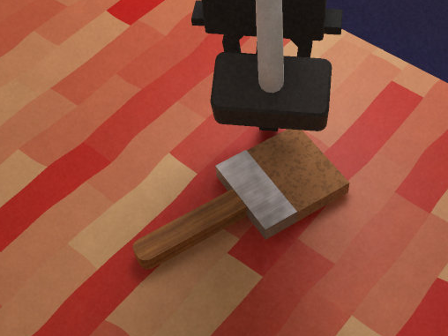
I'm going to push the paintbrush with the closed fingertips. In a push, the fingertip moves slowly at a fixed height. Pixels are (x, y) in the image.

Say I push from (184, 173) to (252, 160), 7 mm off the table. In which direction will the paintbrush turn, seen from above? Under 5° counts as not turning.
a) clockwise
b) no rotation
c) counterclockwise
a
